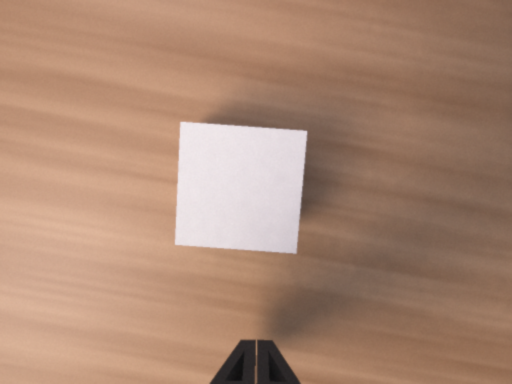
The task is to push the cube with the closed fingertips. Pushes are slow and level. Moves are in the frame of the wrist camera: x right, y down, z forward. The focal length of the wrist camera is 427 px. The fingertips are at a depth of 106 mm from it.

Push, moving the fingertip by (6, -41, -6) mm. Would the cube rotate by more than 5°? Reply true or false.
true
